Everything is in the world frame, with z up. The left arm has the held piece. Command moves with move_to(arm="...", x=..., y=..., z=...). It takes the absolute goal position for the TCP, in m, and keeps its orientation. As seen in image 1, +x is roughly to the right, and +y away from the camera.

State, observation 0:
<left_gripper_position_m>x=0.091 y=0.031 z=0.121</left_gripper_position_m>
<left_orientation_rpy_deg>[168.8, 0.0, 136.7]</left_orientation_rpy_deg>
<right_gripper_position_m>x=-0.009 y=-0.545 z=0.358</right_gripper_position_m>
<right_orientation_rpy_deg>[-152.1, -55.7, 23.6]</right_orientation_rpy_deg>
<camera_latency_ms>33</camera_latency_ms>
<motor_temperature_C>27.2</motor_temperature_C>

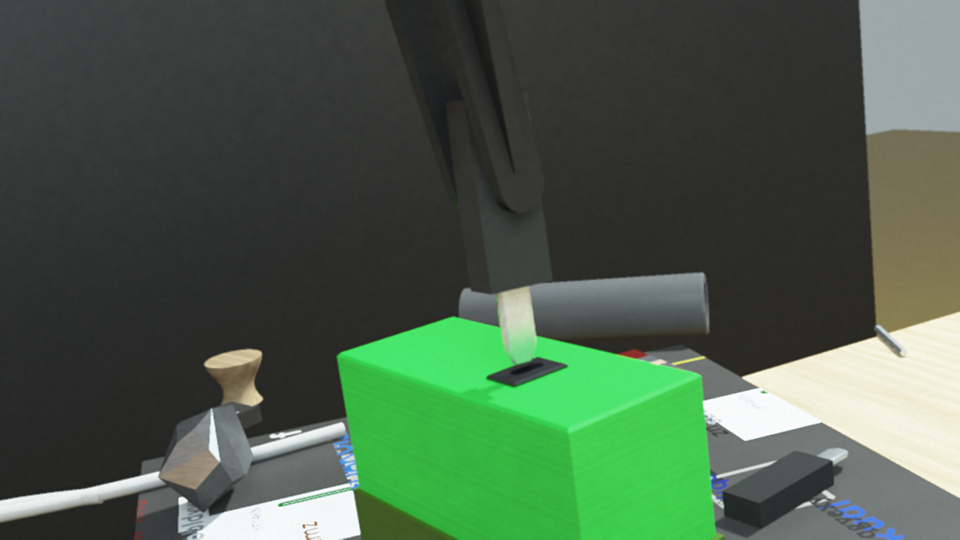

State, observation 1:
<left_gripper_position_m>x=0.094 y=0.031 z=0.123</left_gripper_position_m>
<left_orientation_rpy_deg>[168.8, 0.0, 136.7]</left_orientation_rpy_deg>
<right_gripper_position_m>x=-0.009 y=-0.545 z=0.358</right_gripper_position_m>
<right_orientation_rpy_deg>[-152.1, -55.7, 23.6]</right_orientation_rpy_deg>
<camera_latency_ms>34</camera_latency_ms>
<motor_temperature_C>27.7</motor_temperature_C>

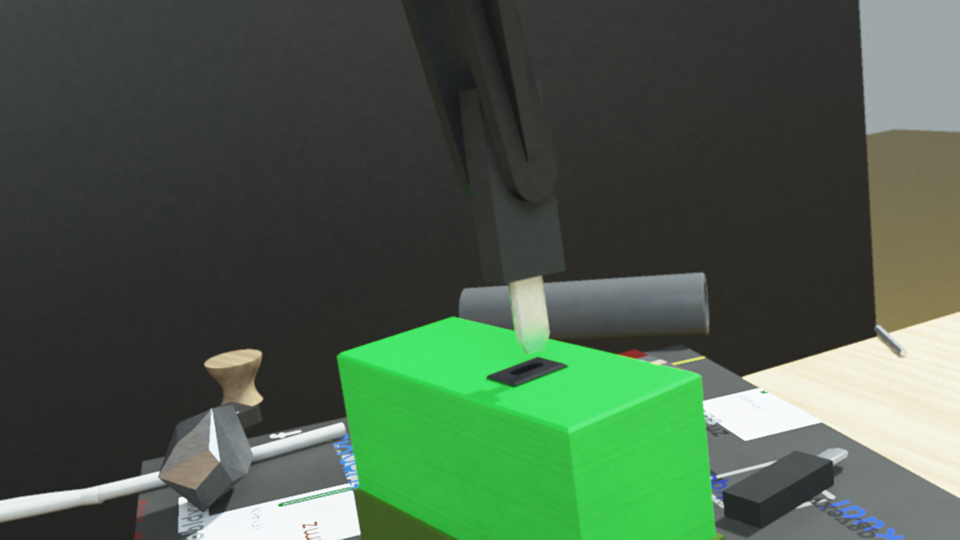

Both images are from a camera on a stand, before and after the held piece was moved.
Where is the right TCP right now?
x=-0.009 y=-0.545 z=0.358

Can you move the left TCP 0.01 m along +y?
move_to(arm="left", x=0.094, y=0.041, z=0.123)
